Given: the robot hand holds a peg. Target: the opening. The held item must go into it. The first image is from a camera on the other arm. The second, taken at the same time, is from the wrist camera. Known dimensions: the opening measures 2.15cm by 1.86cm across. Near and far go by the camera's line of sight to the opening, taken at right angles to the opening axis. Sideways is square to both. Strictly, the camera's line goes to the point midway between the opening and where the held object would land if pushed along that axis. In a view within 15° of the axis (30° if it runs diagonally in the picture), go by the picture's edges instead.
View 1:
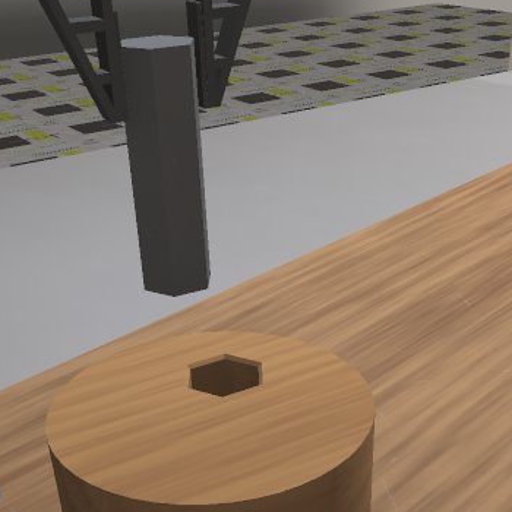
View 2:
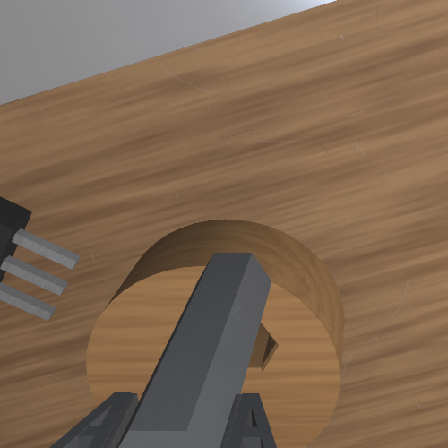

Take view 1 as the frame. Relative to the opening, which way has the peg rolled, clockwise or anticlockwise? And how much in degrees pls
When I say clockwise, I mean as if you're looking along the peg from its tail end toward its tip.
1 deg clockwise
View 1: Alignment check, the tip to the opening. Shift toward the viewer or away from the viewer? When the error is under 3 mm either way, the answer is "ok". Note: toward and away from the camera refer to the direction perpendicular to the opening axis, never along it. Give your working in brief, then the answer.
View 1: tip at (178, 282), opening at (223, 374)
View 2: tip at (235, 281), opening at (241, 346)
Let g be the gap along the axis, d the offset away from view 1's camera, and s the offset to the right in view 1
s ≈ -10.4 mm
In view 1 it looks 27.2 mm out along the axis: 0.87 g + 0.49 d + 0.01 s = 27.2
In view 2 it looks -15.9 mm out along the axis: 0.63 g - 0.77 d + 0.08 s = -15.9
Solving: g = 13.9 mm, d = 31.0 mm
=> toward
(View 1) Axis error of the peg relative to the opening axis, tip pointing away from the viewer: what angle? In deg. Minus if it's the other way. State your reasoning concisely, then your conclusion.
If it were straight, the peg would be seen about 67° from end-on
It's seen about 67° from end-on
Its tail end leans 67 - 67 = 0°
=> 0
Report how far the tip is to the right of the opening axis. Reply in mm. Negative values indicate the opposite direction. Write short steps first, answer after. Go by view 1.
Tip at (178, 282), opening at (223, 374)
Gap along the axis ≈ 14.0 mm
Pushed straight in, it lands at (182, 326)
Its miss has a component of 37.2 px to the left
Scale that way ≈ 3.57 px/mm
Offset = 37.2 / 3.57 = 10.4 mm
=> -10.4
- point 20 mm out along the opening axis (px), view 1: (218, 305)
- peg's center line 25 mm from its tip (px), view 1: (169, 195)
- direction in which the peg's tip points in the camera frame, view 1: [0.02, 0.83, 0.55]
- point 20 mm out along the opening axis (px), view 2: (227, 391)
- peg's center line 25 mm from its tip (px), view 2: (213, 337)
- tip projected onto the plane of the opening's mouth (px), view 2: (244, 255)
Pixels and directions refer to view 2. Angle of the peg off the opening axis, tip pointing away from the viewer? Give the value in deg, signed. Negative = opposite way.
0
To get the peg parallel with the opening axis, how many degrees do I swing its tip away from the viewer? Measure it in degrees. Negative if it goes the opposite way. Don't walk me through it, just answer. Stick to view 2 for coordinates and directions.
0
